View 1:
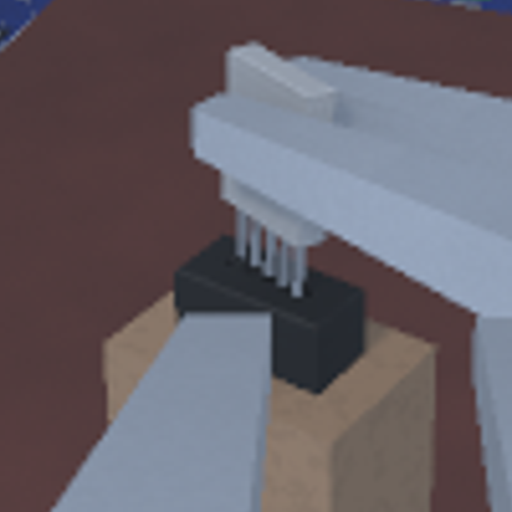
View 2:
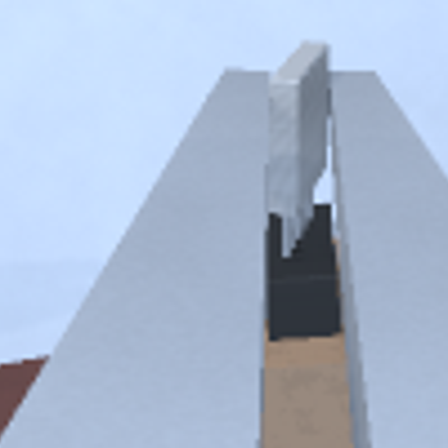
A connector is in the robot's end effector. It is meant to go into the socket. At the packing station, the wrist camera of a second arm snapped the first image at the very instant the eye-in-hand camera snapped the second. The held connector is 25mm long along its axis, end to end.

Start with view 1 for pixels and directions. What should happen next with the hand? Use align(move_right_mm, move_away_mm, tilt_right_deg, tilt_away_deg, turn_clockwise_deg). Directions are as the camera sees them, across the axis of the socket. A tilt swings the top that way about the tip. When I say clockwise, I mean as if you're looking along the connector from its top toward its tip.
align(0.0, 0.0, -4, -5, -17)
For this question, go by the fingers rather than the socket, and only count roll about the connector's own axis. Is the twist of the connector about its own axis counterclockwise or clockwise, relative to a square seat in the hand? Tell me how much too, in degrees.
Clockwise, 17°
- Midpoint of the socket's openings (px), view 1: (269, 277)
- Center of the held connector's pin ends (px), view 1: (269, 274)
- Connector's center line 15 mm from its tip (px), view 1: (276, 151)
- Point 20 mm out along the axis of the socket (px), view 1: (266, 119)
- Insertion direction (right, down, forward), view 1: [-0.01, 0.86, 0.52]
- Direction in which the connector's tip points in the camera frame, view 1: [-0.07, 0.89, 0.44]
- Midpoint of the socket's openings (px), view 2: (298, 239)
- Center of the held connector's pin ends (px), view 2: (297, 236)
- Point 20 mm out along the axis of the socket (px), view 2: (282, 99)
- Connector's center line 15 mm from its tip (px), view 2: (299, 132)
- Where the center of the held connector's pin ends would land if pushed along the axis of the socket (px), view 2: (298, 239)
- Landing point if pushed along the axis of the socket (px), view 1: (269, 277)
